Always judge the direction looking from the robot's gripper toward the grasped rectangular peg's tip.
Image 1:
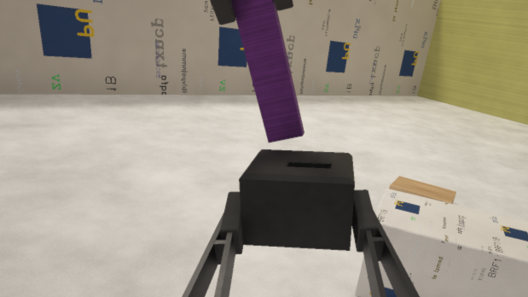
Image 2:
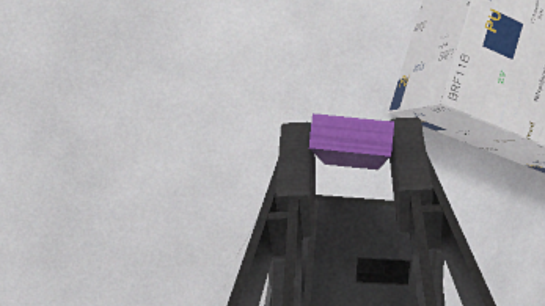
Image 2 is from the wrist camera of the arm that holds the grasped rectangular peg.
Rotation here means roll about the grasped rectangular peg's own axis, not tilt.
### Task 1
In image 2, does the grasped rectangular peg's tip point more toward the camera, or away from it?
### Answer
away
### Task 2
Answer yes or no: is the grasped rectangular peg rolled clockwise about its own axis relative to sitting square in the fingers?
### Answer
yes
